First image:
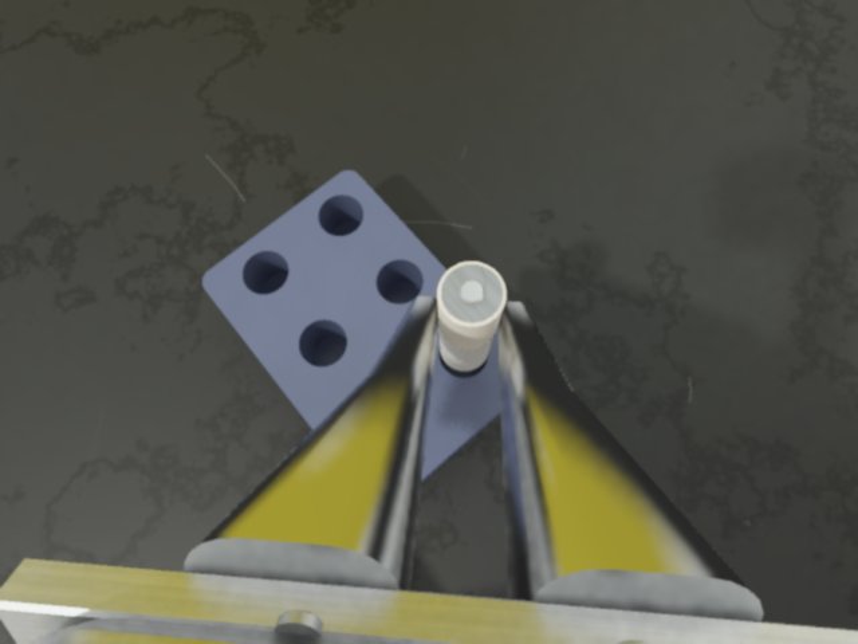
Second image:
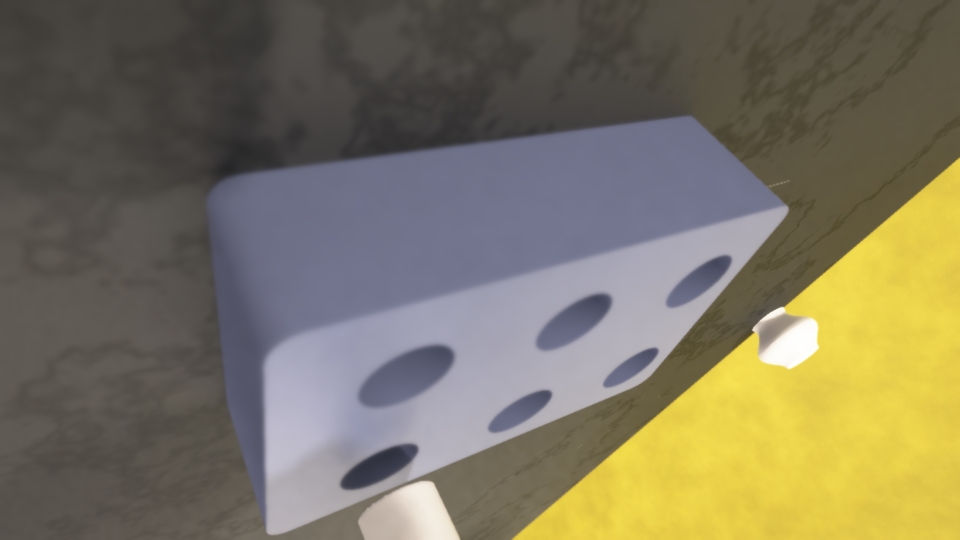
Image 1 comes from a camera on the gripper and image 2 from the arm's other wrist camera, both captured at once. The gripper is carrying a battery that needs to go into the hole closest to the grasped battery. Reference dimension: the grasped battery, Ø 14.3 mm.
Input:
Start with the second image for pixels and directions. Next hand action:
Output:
It's lined up and straight, so push it straight in.
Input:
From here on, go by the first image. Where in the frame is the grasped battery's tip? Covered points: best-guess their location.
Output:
(464, 347)
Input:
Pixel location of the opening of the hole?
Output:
(463, 353)
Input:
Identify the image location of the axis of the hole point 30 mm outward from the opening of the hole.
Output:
(467, 327)
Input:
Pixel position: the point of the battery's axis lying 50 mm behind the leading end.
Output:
(471, 293)
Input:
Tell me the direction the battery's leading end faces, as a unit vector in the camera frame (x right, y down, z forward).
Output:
[0.03, 0.27, 0.96]
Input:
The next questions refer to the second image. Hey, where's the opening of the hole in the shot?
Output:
(380, 467)
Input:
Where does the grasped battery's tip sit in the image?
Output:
(396, 501)
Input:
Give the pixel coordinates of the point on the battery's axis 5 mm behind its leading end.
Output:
(407, 528)
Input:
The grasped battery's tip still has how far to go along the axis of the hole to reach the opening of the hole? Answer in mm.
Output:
7 mm
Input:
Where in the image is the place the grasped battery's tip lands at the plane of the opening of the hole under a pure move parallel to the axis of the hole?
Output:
(381, 467)
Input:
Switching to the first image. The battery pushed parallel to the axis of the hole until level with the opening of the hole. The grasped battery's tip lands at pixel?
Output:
(463, 352)
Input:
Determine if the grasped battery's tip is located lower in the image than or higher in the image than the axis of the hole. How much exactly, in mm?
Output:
0 mm
